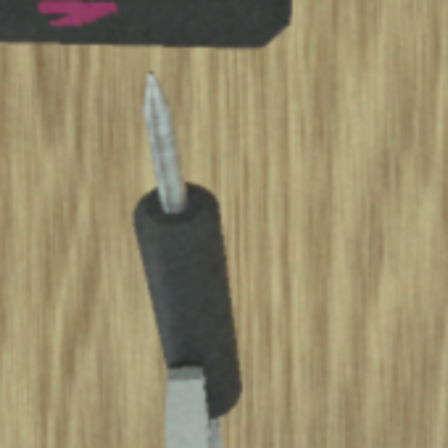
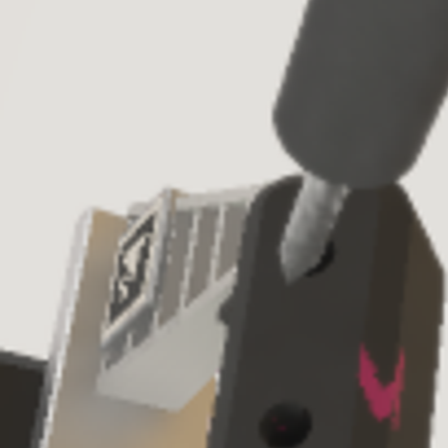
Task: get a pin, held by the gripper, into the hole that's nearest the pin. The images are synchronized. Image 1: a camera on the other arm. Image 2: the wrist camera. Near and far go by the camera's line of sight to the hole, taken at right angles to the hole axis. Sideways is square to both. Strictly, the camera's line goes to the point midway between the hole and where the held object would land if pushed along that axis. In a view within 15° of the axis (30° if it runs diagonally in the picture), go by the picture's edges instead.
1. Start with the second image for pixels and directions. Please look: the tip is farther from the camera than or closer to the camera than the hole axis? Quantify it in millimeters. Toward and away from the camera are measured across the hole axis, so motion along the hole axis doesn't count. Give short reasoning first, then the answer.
The second image: tip at [288, 281], hole at [310, 253]
The first image: tip at [151, 73], hole at [196, 38]
Let g be the gap along the axis, d the offset away from the second image's camera, and s the offset to the right in the second image
s ≈ -2.9 mm
In the second image it looks -1.2 mm out along the axis: 0.54 g + 0.84 d + 0.02 s = -1.2
In the first image it looks 3.9 mm out along the axis: 0.98 g + 0.11 d - 0.16 s = 3.9
Solving: g = 3.9 mm, d = -3.9 mm
Answer: Closer, 3.9 mm
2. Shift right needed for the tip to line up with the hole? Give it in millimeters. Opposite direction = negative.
2.9
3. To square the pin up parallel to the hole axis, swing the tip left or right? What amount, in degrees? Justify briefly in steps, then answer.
Tip at [288, 281]
30 mm back along its center line: [368, 78]
If it were straight, that would be at [157, 94]
The difference has a component of 185.3 px right
At about 14.18 px/mm, that's 185.3 / 14.18 = 13.1 mm
Its tail end leans asin(13.1 / 30) = 26° that way, so its tip points left
Answer: Right, 26°
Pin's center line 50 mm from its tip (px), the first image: [197, 330]
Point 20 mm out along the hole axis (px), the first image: [192, 209]
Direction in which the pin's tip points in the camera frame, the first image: [-0.07, -0.69, -0.72]
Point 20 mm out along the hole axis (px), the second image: [235, 139]
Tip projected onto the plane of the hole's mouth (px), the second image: [302, 301]
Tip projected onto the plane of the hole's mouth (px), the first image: [151, 37]
